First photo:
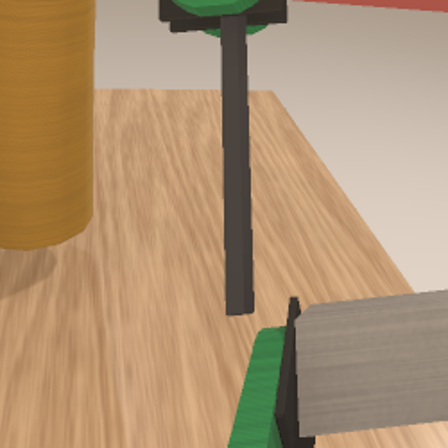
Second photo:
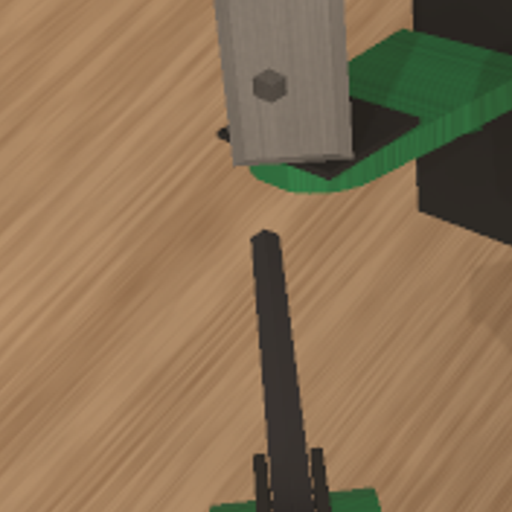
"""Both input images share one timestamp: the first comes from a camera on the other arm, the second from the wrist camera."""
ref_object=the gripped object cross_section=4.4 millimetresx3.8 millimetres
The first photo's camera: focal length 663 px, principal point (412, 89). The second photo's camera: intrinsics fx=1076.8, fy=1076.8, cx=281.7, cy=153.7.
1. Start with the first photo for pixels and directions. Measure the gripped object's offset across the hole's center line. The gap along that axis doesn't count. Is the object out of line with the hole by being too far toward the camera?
No

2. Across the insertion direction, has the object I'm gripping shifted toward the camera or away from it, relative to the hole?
It has shifted away from the camera.
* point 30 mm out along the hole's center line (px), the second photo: (262, 216)
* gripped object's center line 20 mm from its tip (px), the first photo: (237, 183)
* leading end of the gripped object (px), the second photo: (265, 242)
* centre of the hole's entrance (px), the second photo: (269, 86)
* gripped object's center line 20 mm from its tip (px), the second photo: (275, 335)
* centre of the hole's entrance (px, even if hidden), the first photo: (384, 299)
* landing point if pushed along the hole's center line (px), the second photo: (265, 241)
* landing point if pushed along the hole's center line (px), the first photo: (240, 316)

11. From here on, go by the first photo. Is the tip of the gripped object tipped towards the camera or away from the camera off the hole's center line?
away

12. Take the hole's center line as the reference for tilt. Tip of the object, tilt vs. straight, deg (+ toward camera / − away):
-4.8°
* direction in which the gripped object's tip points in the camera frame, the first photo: [0.10, 0.96, -0.27]

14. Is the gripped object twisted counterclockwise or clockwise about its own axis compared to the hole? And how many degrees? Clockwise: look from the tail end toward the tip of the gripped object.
0.0°
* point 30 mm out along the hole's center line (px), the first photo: (368, 110)
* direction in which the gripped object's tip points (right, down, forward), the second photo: [-0.07, -0.46, 0.89]
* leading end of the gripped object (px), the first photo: (240, 314)
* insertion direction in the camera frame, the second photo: [0.01, -0.47, 0.88]
